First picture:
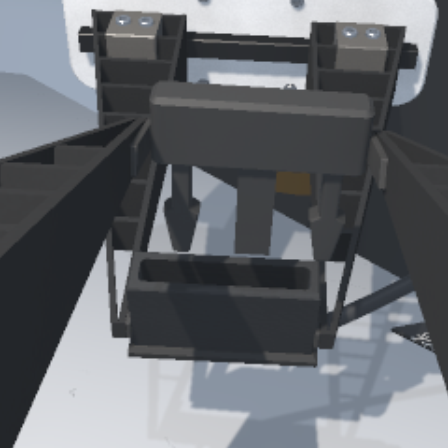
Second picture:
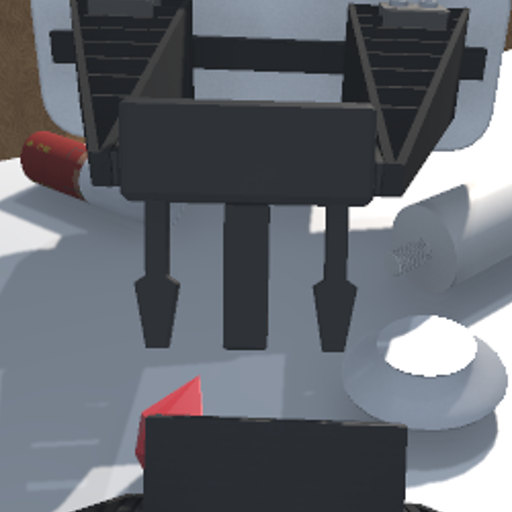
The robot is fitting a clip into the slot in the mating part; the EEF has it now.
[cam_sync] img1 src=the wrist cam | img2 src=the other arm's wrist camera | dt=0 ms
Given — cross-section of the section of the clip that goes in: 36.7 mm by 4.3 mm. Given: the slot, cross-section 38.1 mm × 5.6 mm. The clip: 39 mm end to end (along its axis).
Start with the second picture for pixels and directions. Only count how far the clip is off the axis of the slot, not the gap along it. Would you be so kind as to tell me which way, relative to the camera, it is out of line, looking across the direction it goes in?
Away from the camera

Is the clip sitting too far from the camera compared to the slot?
Yes

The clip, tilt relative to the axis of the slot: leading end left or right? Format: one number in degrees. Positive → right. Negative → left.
1

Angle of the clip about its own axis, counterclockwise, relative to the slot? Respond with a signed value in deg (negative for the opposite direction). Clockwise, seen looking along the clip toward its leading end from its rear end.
0

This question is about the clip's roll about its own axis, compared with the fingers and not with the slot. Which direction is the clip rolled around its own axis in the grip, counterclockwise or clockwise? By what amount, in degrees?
0 degrees

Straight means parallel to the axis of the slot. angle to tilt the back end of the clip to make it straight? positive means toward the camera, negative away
-9°
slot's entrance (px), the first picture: (224, 274)
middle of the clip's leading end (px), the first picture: (251, 248)
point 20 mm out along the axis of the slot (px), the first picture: (225, 219)
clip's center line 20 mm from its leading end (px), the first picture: (257, 175)
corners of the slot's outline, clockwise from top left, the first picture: (141, 258), (310, 267), (310, 290), (136, 280)
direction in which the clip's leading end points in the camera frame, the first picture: [-0.06, 0.85, 0.53]
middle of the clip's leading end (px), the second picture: (245, 349)
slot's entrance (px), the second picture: (277, 418)
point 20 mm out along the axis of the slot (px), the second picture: (281, 299)
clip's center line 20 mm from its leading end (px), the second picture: (247, 227)
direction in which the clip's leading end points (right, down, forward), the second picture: [-0.02, 0.98, 0.18]
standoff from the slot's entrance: 12 mm
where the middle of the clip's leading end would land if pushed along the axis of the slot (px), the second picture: (243, 417)
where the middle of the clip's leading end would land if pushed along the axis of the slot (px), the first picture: (250, 278)

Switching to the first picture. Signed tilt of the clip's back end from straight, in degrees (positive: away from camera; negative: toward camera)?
+9°
